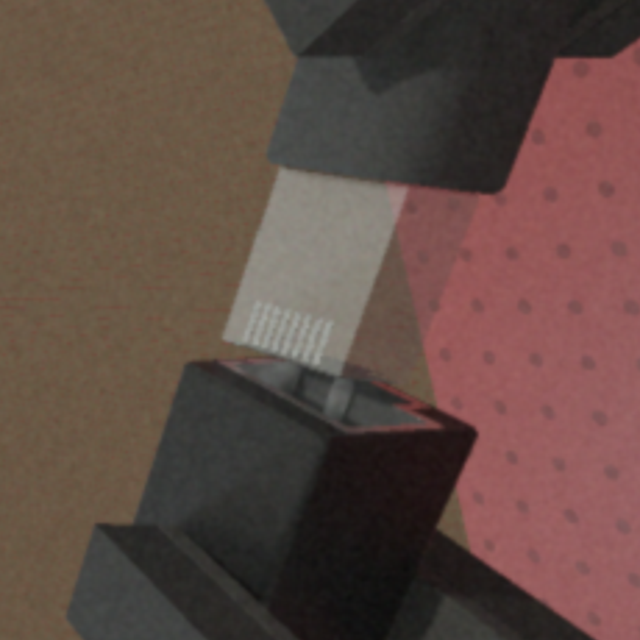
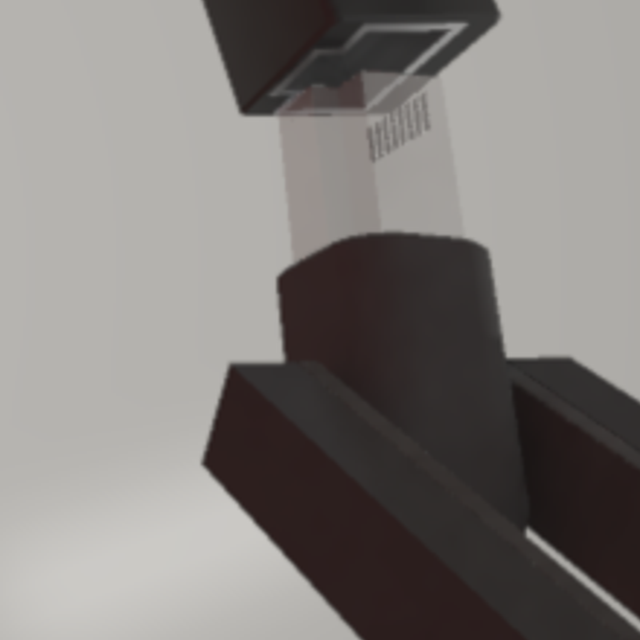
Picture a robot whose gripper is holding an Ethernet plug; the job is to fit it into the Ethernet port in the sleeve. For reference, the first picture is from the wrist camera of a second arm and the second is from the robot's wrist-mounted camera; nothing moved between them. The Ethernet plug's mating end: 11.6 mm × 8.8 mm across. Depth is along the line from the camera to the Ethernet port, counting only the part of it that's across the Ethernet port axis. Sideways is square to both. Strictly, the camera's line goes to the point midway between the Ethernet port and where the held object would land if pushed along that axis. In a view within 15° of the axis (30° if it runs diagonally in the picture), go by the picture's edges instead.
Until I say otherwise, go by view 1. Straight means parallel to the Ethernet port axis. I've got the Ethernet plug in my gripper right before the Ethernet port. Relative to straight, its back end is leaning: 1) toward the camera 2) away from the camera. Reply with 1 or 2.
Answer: 2

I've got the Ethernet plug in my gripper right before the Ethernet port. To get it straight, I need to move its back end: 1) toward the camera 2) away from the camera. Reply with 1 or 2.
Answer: 1

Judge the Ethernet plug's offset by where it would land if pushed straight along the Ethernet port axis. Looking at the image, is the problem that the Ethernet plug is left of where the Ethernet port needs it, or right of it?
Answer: It's left of it.

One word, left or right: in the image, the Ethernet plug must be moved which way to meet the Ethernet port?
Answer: right

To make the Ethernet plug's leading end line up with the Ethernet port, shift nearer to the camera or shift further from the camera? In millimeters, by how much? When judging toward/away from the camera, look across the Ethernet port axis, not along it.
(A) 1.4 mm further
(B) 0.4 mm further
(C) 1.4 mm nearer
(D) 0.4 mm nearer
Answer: C
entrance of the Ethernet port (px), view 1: (325, 392)
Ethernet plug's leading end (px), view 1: (310, 361)
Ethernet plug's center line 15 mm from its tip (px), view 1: (376, 178)
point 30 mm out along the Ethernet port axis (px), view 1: (474, 6)
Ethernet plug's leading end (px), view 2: (356, 102)
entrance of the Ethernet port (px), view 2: (364, 71)
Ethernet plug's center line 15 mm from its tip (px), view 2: (376, 261)
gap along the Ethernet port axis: 1.8 mm
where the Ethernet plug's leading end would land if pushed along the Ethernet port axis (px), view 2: (350, 85)
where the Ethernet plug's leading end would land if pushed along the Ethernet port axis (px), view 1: (303, 381)
